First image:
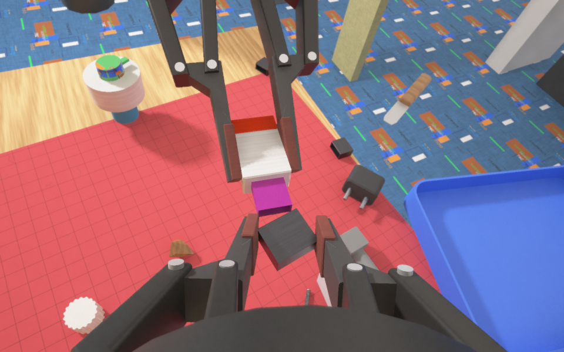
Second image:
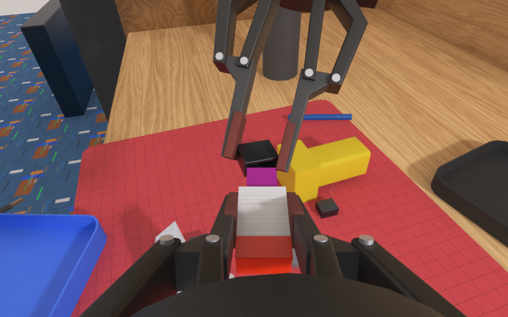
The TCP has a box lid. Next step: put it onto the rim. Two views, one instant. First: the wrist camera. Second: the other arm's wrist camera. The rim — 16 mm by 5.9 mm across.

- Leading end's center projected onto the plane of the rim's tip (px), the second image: (262, 173)
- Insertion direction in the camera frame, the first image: [-0.25, -0.78, 0.57]

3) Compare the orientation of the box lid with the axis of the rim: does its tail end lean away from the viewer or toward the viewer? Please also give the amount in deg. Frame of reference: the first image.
8° away

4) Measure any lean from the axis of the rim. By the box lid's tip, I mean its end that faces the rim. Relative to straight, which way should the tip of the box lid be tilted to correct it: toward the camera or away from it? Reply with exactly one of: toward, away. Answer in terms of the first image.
away
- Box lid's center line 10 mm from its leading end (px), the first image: (288, 240)
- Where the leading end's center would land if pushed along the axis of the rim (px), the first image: (273, 213)
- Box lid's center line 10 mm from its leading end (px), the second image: (256, 156)

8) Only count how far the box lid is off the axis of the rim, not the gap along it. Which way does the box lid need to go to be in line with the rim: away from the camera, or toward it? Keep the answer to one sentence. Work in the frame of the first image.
It needs to go toward the camera.

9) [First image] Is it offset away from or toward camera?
Away

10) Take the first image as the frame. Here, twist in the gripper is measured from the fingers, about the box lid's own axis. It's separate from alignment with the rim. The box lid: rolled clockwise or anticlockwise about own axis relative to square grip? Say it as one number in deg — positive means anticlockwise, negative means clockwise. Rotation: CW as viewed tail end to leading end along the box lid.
-3
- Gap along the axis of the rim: 5.2 mm
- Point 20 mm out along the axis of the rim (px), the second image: (260, 147)
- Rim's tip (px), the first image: (275, 210)
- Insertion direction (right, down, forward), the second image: [0.00, 0.70, -0.72]
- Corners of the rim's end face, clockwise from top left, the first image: (258, 210), (292, 204), (291, 211), (258, 217)

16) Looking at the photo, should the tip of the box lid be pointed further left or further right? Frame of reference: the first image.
It should be pointed further right.

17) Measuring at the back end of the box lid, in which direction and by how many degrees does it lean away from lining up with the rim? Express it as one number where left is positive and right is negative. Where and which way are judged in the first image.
-17°
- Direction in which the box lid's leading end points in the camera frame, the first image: [-0.53, -0.74, 0.41]
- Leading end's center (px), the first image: (276, 222)
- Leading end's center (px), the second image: (262, 167)
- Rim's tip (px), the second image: (261, 171)

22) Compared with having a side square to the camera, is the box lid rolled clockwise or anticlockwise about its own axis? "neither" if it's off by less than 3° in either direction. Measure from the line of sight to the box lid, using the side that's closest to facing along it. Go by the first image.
Clockwise

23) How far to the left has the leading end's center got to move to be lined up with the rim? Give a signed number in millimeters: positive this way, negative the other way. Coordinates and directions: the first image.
-0.9

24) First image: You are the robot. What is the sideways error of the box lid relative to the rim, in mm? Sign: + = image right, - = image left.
-0.9 mm
